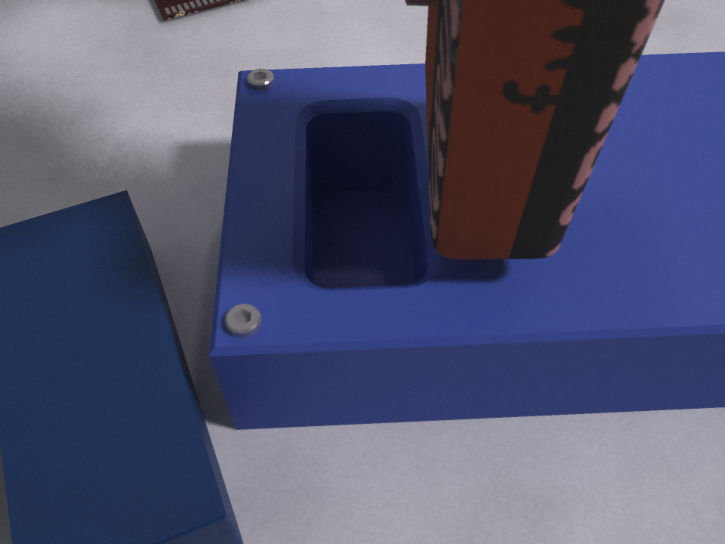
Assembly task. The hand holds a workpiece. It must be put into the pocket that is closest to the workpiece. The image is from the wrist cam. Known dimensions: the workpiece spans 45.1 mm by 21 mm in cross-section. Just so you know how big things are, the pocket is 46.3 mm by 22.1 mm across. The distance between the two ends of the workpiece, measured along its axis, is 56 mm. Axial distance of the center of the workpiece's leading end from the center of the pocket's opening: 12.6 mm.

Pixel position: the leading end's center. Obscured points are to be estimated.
(488, 145)

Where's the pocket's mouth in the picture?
(361, 183)

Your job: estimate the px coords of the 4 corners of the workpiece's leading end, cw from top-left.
(424, 50), (535, 48), (564, 258), (431, 259)

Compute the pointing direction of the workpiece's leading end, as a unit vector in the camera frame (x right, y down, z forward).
[0.04, 0.46, 0.89]

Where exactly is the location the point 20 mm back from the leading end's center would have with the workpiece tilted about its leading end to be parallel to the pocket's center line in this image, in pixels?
(504, 46)

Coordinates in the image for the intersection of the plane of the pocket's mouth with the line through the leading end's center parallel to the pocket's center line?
(479, 195)

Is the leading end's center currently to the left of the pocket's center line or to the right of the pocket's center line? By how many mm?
22.5 mm right

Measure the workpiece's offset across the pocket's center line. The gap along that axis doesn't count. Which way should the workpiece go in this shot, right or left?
It should go left.

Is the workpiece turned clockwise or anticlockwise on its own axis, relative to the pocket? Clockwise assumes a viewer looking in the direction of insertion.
clockwise

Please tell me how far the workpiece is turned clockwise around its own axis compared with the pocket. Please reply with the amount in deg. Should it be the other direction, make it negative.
4

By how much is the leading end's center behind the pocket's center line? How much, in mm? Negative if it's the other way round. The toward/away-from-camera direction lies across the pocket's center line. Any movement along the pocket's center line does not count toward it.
-1.1

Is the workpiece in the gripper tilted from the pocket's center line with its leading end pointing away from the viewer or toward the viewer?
away

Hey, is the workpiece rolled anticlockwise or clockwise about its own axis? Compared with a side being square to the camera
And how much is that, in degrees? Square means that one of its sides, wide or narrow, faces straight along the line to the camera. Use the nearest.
13 degrees anticlockwise

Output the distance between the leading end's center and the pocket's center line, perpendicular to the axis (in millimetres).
22.5
